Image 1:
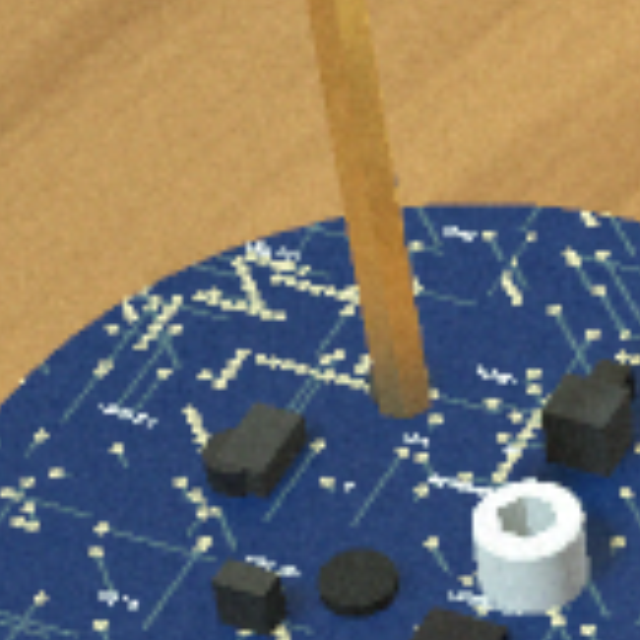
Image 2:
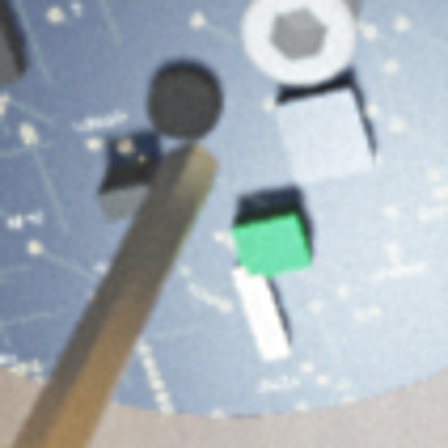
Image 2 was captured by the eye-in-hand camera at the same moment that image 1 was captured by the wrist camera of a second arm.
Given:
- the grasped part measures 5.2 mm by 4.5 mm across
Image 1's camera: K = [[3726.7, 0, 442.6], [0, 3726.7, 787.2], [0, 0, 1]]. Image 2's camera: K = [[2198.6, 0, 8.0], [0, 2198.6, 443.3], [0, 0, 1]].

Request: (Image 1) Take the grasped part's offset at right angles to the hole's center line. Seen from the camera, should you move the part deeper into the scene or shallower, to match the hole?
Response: Shallower

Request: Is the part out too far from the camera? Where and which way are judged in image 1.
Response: Yes

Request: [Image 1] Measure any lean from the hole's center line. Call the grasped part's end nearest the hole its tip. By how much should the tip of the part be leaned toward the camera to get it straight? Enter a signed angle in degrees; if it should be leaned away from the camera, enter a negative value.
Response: -5.3°

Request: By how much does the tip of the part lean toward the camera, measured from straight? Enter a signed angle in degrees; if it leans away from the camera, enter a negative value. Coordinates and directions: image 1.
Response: 5.3°

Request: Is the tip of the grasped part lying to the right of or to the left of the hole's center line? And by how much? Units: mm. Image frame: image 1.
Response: 9.2 mm left
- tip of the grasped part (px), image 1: x=405, y=404
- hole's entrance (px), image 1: x=526, y=516
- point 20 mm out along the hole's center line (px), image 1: x=506, y=347
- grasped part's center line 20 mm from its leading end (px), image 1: x=372, y=211
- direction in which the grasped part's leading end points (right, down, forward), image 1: [0.13, 0.72, 0.68]
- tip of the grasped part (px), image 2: x=193, y=165
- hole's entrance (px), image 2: x=298, y=35
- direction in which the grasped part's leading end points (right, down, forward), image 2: [0.30, -0.56, 0.77]
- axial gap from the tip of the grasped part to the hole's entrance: 13.6 mm
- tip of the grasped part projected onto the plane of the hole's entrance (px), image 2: x=215, y=89
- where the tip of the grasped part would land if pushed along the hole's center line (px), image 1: x=422, y=517
